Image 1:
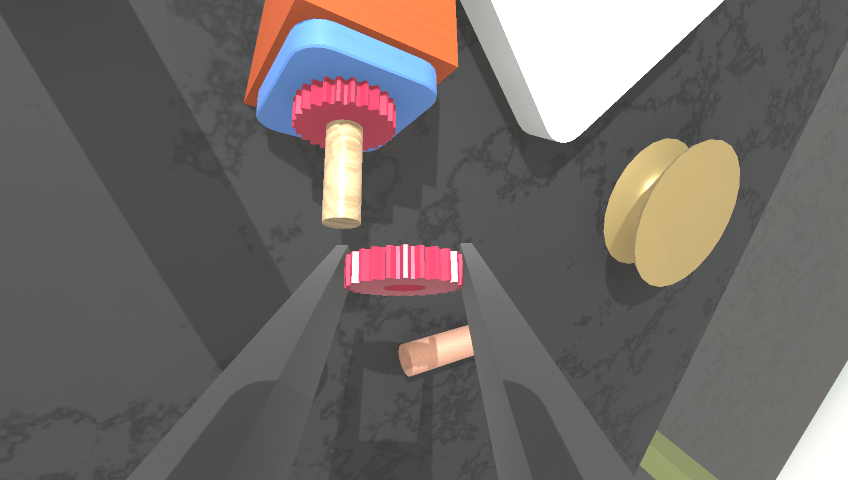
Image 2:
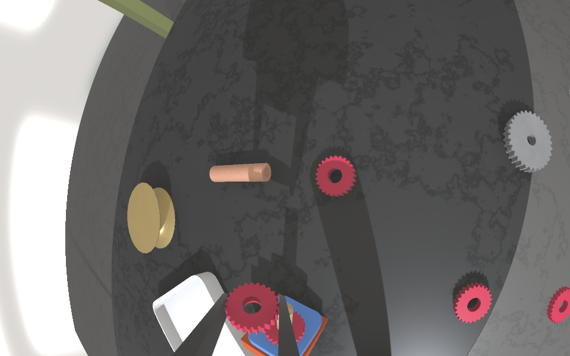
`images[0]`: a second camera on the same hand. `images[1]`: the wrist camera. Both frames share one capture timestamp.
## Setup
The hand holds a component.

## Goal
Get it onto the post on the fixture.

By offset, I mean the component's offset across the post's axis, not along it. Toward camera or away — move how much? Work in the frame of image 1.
10 mm away from the camera.
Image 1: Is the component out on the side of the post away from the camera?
No
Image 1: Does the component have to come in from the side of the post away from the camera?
No
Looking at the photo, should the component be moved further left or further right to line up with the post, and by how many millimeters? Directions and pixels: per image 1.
Further left, 19 mm
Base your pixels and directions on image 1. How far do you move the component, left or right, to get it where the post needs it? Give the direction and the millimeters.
19 mm left
